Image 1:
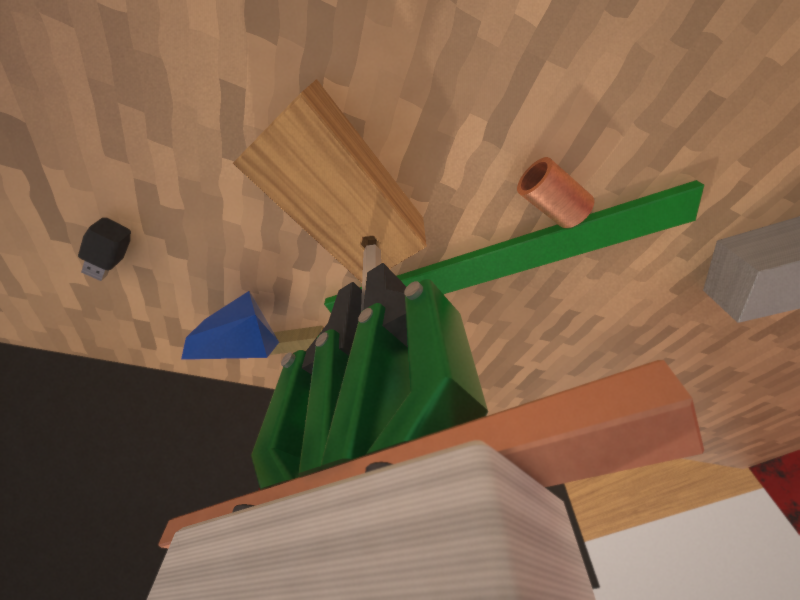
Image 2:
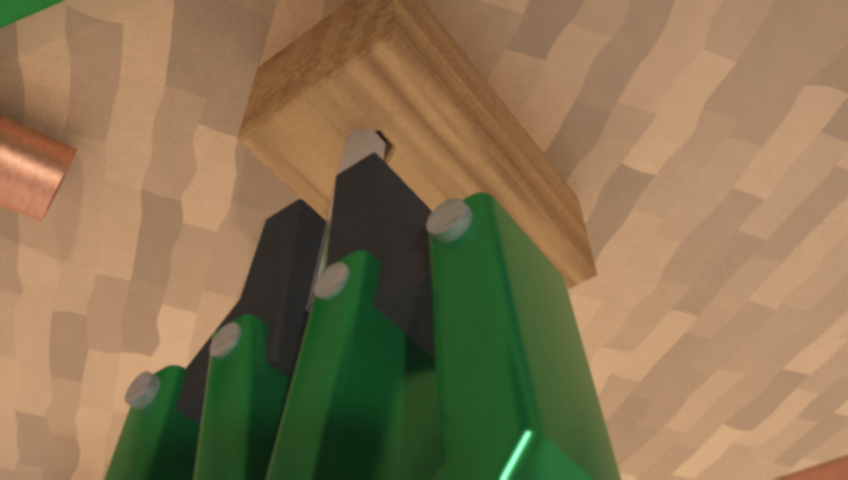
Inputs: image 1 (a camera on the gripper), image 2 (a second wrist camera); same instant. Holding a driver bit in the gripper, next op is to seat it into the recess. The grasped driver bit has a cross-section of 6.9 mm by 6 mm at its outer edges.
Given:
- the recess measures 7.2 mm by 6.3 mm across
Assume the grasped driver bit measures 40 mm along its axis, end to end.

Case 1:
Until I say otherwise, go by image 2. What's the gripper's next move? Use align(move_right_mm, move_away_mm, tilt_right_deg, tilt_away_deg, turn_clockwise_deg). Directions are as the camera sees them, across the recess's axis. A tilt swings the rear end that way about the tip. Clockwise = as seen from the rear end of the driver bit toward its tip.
align(1.1, 1.9, 3, 4, 0)
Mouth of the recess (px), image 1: (369, 244)
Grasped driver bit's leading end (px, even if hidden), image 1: (372, 250)
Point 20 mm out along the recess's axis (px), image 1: (365, 276)
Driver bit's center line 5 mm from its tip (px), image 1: (372, 258)
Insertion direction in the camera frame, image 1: [-0.01, -0.68, 0.74]
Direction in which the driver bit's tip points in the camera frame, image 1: [-0.06, -0.73, 0.68]
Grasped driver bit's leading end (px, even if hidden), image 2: (364, 144)
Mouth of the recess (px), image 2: (371, 149)
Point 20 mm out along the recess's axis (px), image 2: (365, 229)
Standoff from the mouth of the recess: 1 mm
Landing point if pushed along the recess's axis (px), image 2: (365, 139)
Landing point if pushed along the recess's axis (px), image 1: (372, 248)

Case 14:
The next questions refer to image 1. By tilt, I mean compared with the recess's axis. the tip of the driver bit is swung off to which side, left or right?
left

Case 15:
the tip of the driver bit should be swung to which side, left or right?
right

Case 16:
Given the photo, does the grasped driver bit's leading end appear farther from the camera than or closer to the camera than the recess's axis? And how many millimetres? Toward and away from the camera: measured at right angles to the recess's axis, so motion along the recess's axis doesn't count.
Farther, 2 mm
